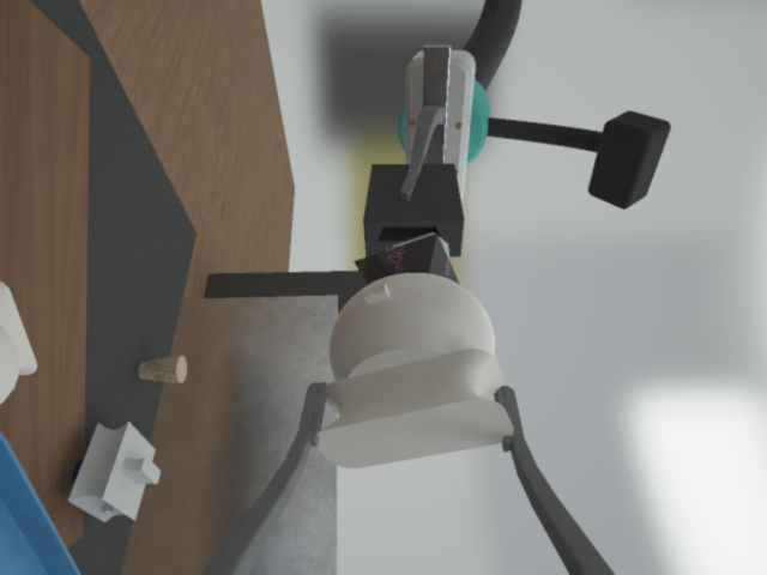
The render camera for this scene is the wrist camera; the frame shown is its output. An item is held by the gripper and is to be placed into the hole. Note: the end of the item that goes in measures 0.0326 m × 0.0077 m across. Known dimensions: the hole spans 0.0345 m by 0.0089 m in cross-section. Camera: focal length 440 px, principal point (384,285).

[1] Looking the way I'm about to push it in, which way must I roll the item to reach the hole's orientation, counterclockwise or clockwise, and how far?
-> Clockwise, 22.2°.
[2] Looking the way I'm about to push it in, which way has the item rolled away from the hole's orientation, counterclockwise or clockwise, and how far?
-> Counterclockwise, 22.2°.
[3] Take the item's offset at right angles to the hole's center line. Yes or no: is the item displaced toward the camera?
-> Yes
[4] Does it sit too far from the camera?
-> No.
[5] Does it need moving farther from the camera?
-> Yes.
